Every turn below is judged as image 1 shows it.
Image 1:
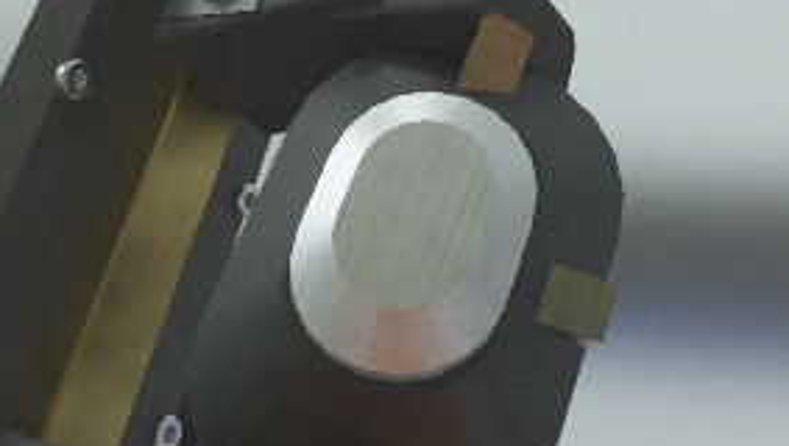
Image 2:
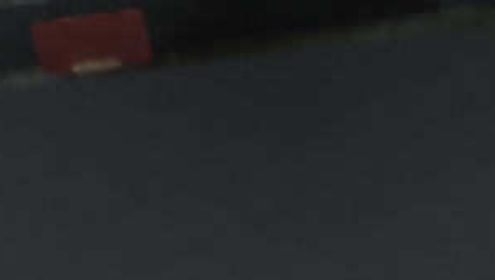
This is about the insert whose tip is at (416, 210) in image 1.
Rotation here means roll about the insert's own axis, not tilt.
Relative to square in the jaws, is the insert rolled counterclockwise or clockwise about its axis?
clockwise
